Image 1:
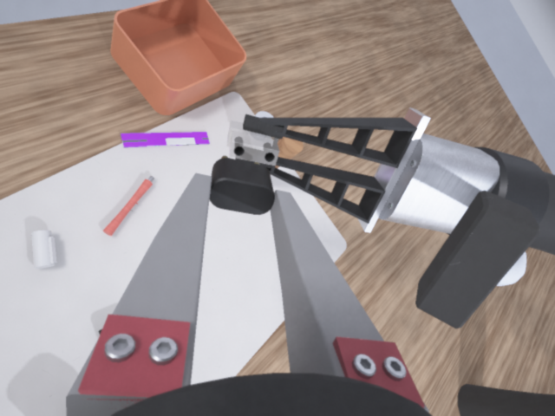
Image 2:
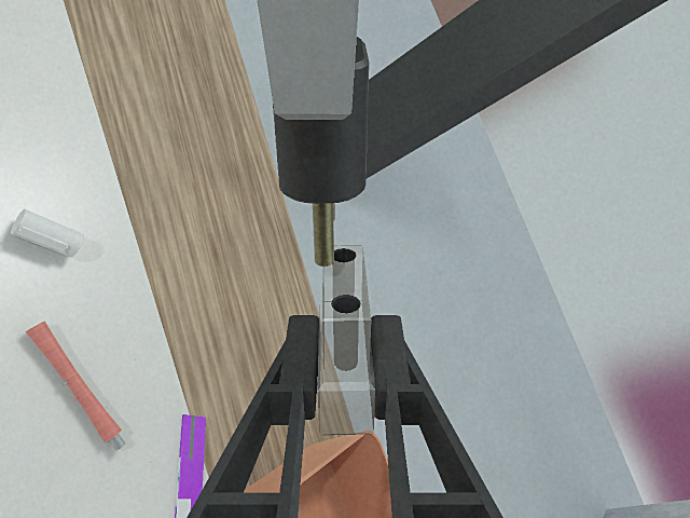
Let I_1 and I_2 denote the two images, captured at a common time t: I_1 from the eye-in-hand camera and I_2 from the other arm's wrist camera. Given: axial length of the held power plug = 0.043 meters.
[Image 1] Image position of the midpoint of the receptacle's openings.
(254, 154)
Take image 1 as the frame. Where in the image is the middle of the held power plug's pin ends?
(240, 161)
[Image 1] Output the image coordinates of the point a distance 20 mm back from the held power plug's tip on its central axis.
(241, 177)
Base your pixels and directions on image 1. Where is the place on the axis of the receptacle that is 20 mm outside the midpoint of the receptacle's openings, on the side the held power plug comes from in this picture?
(256, 168)
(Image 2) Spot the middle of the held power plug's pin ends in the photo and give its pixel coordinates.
(325, 240)
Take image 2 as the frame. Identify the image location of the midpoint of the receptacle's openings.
(344, 277)
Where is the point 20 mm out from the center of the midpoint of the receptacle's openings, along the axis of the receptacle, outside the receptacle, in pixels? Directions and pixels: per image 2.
(344, 199)
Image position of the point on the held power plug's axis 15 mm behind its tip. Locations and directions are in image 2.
(324, 182)
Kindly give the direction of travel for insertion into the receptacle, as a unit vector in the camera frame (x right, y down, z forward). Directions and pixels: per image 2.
[0.00, 0.83, 0.55]
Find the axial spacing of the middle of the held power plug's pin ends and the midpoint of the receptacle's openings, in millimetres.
6
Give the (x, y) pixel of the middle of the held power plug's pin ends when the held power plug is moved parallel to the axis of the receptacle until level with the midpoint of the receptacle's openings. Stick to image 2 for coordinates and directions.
(326, 259)
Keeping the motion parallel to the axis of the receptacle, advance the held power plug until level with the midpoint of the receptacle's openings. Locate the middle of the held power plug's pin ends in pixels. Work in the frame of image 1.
(240, 158)
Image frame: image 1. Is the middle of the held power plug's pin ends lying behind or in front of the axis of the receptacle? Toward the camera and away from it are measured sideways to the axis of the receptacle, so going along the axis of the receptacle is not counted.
behind
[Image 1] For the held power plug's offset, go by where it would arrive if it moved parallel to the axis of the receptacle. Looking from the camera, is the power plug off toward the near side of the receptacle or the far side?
Far side
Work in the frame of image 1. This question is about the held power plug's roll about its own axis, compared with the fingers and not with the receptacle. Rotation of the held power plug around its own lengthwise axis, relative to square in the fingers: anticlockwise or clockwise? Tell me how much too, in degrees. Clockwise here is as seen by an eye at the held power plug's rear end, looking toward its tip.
1° anticlockwise
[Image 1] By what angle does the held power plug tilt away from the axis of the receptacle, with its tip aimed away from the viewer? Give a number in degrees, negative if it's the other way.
0
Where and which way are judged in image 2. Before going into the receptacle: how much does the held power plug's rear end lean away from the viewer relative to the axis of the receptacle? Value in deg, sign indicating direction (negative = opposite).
0
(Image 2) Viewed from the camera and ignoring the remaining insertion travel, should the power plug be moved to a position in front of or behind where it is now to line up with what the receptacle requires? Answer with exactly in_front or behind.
in_front
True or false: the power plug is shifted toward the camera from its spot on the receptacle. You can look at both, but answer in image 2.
False
